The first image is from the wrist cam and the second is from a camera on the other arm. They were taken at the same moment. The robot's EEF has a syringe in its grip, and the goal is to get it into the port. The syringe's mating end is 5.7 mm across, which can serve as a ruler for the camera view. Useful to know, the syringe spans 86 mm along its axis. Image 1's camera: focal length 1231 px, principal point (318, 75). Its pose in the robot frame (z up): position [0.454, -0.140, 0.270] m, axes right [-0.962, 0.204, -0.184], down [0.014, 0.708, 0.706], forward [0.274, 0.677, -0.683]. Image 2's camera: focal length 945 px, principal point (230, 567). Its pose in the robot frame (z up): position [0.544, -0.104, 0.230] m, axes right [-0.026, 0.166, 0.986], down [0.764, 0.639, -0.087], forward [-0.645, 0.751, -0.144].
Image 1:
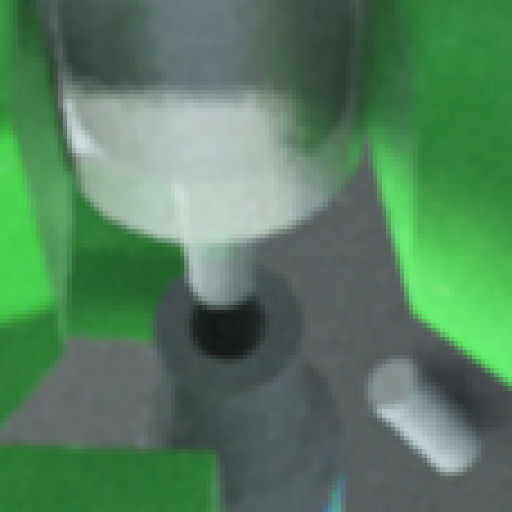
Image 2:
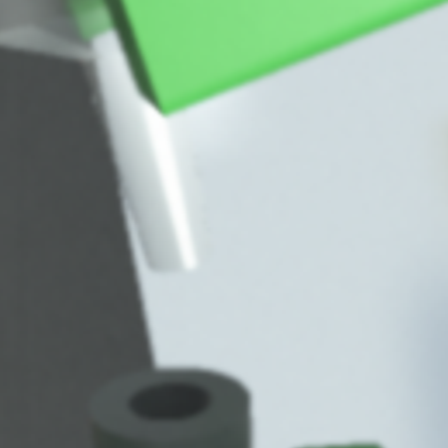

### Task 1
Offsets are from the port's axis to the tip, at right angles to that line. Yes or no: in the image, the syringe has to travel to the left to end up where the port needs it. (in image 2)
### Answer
Yes
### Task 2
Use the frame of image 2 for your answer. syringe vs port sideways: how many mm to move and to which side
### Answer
1.5 mm, left
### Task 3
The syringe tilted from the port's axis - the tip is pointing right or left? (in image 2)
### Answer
Right
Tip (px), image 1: (223, 281)
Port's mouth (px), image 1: (228, 324)
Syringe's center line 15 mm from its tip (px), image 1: (215, 140)
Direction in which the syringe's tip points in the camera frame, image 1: [-0.02, 0.73, 0.68]
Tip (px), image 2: (180, 259)
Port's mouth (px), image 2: (170, 401)
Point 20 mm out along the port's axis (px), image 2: (146, 111)
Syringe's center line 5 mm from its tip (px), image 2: (162, 186)
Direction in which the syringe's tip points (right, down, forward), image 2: [0.21, 0.78, 0.59]
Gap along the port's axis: 10.5 mm
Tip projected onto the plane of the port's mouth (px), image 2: (190, 397)
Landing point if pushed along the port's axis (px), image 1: (230, 341)
